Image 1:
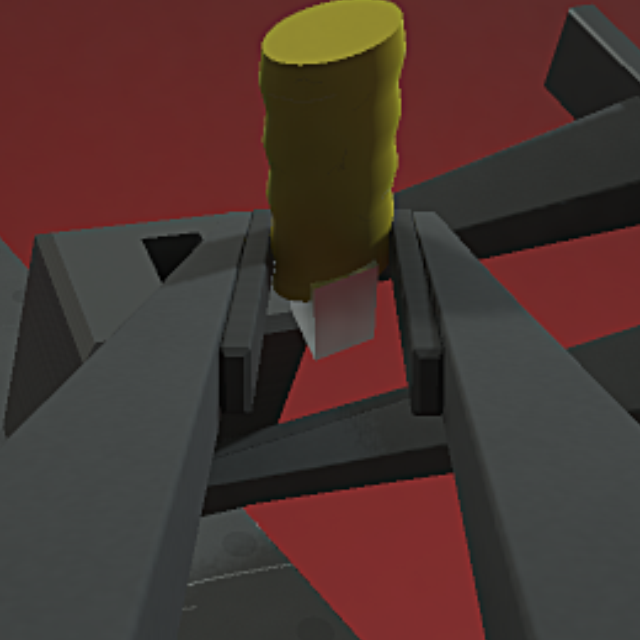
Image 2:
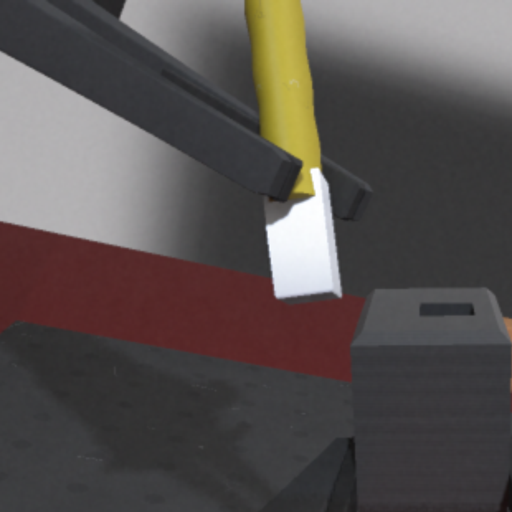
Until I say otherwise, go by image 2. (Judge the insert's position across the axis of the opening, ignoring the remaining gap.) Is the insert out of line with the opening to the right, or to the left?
left

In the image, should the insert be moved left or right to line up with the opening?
Right

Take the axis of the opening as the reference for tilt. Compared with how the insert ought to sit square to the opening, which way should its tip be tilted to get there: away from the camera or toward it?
Away from the camera

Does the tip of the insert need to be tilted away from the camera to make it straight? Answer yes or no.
yes

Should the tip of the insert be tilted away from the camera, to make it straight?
Yes

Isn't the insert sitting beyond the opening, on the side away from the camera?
No

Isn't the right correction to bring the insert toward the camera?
No

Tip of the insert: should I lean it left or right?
Left.
